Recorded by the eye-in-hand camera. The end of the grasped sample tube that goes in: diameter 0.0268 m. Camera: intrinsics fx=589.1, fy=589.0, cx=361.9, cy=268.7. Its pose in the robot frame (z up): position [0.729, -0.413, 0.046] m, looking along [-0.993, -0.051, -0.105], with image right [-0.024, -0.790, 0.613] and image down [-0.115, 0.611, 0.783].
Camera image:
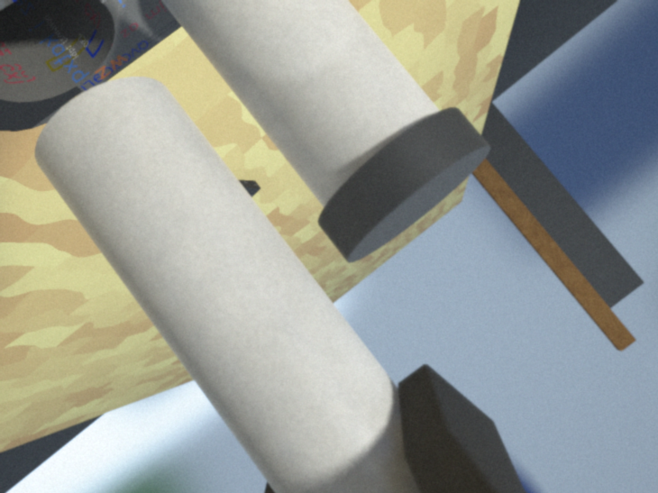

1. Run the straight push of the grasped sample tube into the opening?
Yes. It's lined up and straight, so slide it straight in.

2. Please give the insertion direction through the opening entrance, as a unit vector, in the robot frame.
[0.00, 0.00, -1.00]

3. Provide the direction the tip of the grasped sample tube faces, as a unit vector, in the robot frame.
[0.00, 0.00, -1.00]
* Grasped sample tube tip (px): x=104, y=126
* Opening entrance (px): x=47, y=49
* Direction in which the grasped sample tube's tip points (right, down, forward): [-0.61, -0.78, 0.11]
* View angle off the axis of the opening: 53°
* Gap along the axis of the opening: 19 mm
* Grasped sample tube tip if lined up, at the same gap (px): x=104, y=126
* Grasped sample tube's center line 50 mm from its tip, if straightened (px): x=266, y=342
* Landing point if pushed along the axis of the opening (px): x=47, y=49
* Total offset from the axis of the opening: 0 mm
